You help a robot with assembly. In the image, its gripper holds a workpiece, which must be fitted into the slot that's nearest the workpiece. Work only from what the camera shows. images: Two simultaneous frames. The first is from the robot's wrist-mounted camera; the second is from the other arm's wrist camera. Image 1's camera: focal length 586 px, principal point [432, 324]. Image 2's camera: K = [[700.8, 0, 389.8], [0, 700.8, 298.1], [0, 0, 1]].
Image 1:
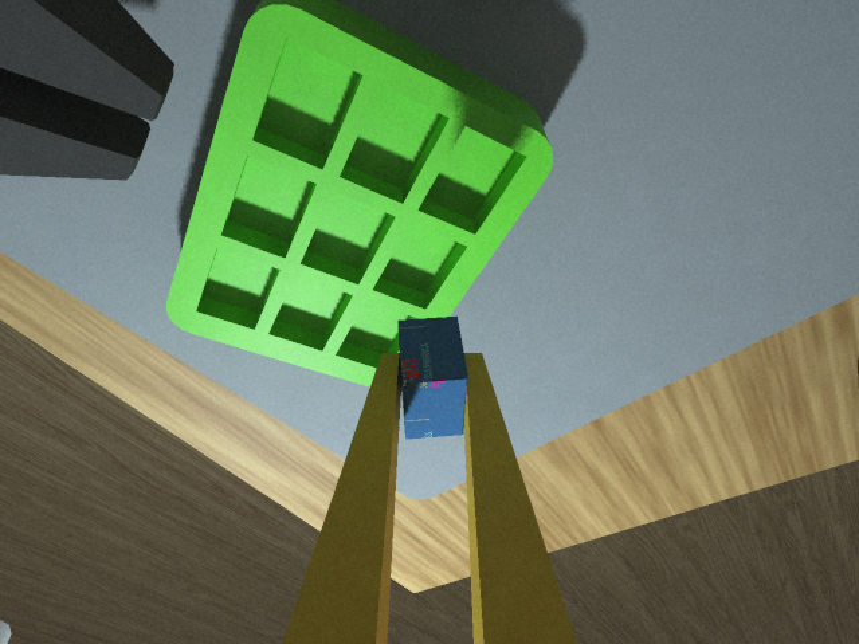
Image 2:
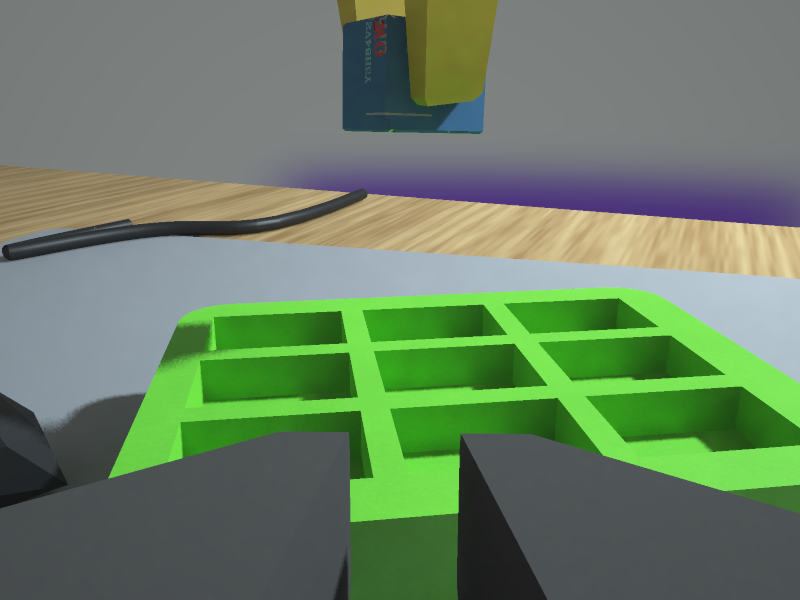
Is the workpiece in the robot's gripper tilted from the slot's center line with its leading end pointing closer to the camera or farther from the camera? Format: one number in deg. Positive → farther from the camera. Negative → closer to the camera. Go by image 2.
-5

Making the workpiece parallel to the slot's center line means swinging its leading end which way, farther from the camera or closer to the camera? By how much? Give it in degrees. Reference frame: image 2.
farther, 5°

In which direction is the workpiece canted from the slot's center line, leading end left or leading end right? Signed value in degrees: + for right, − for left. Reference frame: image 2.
-1

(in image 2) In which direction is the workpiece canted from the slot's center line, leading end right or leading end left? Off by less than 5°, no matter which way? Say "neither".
neither

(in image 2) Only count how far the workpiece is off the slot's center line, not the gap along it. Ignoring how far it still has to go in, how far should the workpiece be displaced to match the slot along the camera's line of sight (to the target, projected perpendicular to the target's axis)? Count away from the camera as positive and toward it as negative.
+1.8 mm

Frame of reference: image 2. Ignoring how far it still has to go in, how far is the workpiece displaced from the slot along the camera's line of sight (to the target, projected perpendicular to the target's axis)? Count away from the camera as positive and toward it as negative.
-1.8 mm

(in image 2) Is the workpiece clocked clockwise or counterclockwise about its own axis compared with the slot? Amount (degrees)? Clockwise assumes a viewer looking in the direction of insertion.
counterclockwise, 27°

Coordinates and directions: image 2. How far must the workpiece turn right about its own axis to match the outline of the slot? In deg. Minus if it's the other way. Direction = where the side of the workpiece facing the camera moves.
-27

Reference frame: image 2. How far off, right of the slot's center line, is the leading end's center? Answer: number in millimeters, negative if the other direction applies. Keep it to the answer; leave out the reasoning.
-4.5

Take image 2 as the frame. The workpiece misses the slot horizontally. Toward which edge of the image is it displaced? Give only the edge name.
left

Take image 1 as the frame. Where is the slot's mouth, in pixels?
[418, 268]

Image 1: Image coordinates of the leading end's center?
[427, 348]

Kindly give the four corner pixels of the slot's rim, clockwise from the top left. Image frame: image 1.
[410, 222], [467, 246], [425, 309], [372, 290]

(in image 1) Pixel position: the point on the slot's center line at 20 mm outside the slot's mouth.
[420, 308]

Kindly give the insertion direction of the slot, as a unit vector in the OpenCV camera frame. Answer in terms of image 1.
[-0.04, -0.67, 0.74]

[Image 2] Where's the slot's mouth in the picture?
[431, 321]

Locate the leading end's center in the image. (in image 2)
[412, 132]

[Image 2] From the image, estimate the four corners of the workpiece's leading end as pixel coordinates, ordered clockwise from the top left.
[345, 131], [436, 132], [479, 133], [385, 132]

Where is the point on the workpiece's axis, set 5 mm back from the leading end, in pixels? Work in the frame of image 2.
[413, 107]

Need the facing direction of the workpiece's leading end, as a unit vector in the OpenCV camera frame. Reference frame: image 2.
[-0.02, 0.97, 0.23]

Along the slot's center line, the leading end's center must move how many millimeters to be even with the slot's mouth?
42.2 mm

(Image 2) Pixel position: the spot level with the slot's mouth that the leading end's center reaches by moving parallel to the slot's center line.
[411, 324]

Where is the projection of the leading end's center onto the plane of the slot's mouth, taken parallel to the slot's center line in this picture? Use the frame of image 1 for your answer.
[422, 257]

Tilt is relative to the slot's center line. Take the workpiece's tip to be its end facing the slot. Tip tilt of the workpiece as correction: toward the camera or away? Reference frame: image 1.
As correction, the tip should be tilted 4° away from the camera.
